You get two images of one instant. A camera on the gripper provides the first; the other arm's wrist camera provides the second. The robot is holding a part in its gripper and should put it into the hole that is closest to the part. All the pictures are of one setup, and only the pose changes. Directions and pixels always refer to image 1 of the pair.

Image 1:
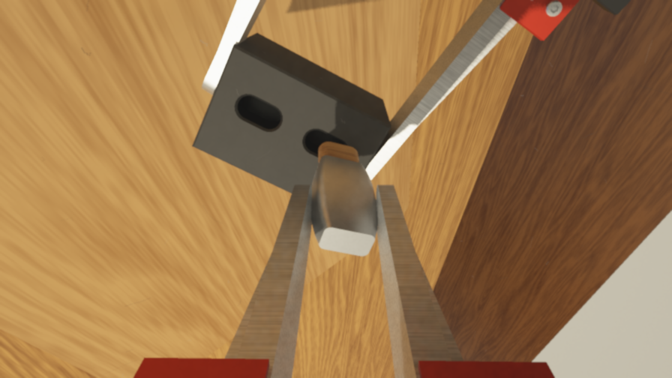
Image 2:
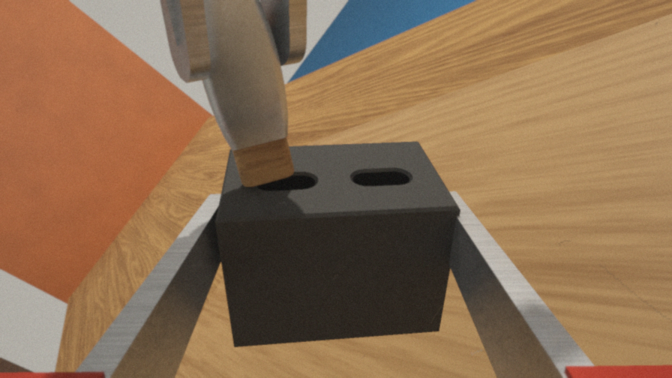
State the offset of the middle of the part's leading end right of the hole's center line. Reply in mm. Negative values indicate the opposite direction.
4.5

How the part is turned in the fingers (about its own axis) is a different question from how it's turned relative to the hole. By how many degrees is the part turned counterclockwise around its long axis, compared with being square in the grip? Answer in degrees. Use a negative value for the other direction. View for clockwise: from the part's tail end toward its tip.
-17.8

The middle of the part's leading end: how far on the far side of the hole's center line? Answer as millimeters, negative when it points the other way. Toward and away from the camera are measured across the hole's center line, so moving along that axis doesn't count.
0.9
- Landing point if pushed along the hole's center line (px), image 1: (338, 150)

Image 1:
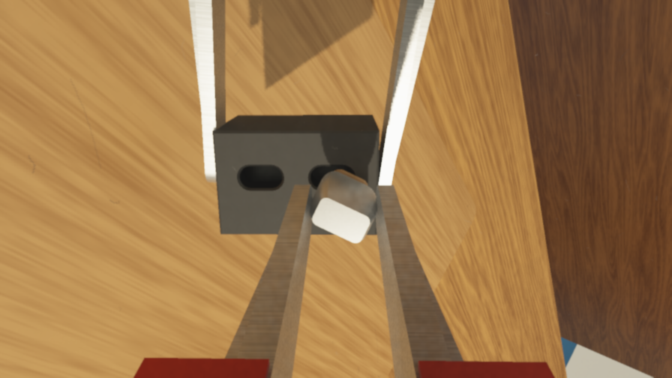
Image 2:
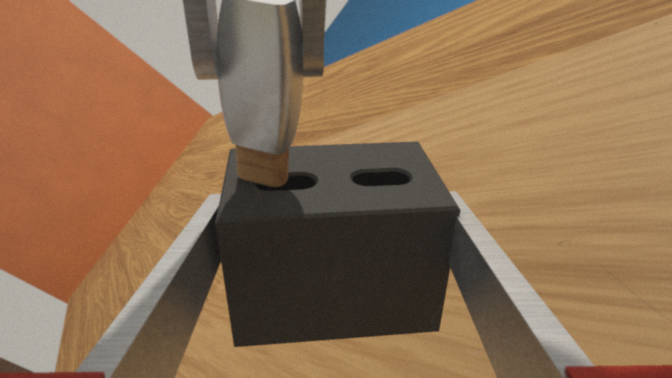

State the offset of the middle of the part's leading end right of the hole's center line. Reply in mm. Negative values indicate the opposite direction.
6.3

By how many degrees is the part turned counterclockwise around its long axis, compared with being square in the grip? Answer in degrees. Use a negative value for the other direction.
-25.2

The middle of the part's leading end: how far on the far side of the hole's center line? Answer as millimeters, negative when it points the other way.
1.4
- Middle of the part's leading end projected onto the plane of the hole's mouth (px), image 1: (349, 182)
